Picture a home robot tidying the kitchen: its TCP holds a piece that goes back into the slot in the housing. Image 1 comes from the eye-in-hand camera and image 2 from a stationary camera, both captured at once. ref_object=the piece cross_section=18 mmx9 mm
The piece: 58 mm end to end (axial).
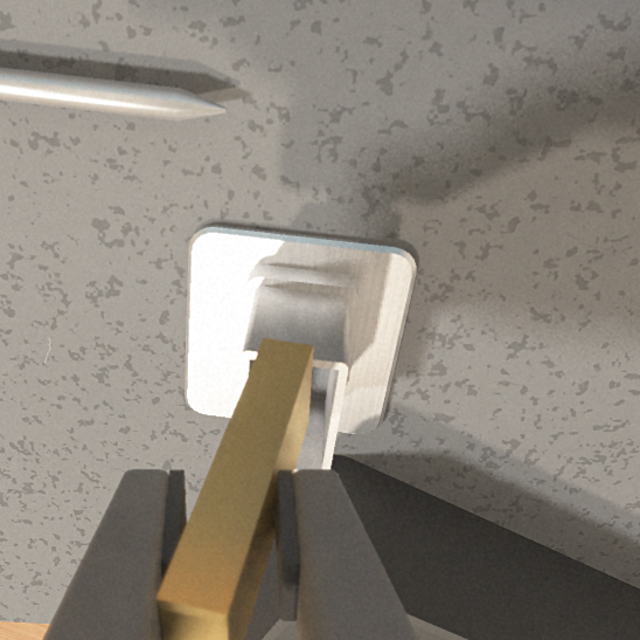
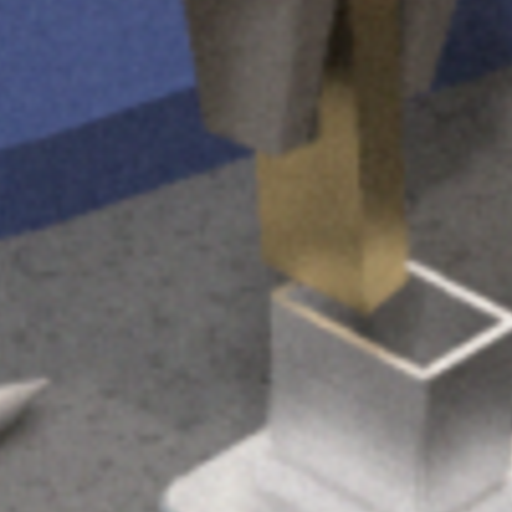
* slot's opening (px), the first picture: (286, 418)
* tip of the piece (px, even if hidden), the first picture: (287, 379)
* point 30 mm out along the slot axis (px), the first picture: (273, 534)
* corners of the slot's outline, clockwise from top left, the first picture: (249, 358), (339, 370), (321, 472), (239, 462)
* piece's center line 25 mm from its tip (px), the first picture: (254, 474)
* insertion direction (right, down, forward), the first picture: [0.13, -0.58, 0.80]
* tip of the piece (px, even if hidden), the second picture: (335, 274)
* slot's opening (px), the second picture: (394, 308)
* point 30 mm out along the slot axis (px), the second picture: (398, 118)
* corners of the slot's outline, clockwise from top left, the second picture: (282, 295), (366, 247), (506, 320), (422, 370)
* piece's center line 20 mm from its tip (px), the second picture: (329, 161)
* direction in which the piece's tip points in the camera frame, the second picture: [-0.01, 0.75, 0.67]
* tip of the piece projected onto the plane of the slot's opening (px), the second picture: (335, 281)
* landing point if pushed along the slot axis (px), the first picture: (287, 375)
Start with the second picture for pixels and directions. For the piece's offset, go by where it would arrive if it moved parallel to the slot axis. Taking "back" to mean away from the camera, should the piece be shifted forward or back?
forward
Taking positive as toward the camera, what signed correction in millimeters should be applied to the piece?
+6.2 mm
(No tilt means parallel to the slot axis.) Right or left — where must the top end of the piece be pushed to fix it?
It must be pushed to the right.
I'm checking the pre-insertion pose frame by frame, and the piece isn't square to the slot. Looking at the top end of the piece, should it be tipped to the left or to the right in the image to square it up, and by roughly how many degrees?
To the right, about 3°
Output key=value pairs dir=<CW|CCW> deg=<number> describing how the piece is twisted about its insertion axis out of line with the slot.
dir=CCW deg=4
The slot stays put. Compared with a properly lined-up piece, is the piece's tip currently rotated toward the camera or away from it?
The tip is rotated 8° away from the camera.
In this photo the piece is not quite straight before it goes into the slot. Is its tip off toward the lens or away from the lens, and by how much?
Away from the lens, 8°
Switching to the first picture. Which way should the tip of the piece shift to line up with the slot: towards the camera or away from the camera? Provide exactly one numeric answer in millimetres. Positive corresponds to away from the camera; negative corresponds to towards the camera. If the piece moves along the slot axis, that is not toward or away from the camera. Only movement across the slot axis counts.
+10.1
